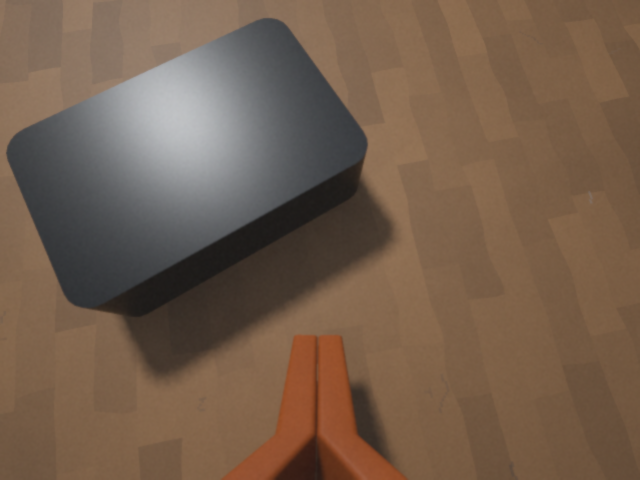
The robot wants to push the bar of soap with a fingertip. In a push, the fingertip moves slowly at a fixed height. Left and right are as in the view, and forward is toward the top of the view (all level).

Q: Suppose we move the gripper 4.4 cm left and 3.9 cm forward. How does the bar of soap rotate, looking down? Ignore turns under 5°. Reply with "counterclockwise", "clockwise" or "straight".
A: clockwise
